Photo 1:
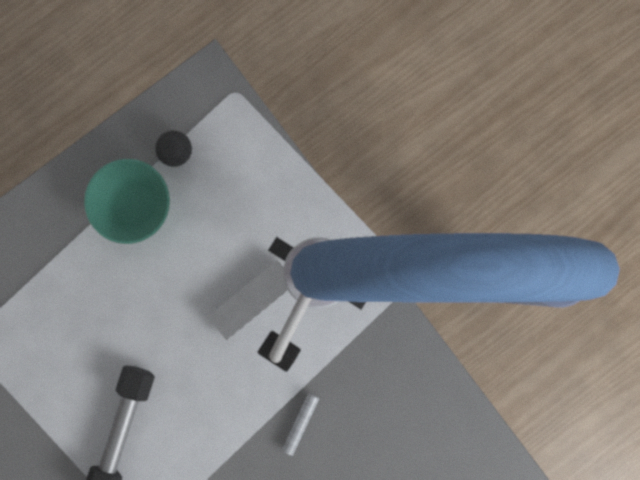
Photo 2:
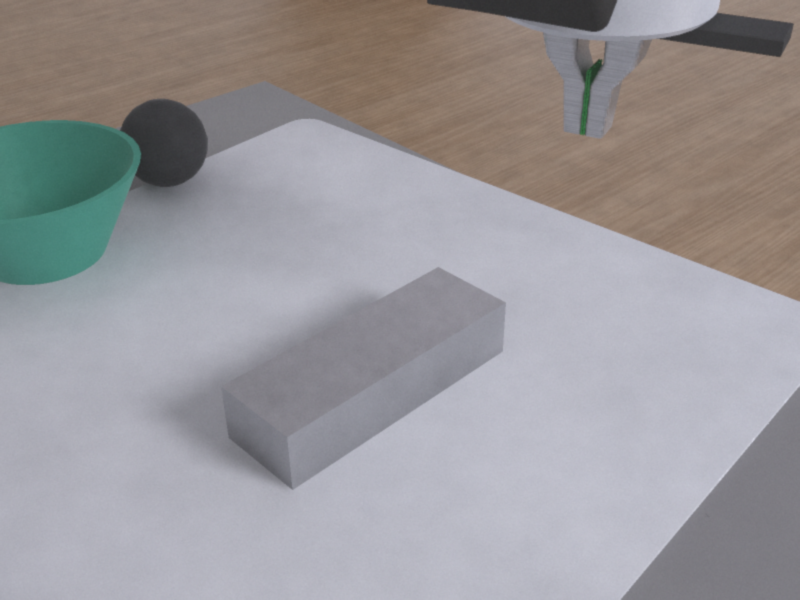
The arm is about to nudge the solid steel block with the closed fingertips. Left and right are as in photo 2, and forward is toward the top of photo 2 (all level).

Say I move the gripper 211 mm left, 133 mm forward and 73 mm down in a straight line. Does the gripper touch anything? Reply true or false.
true
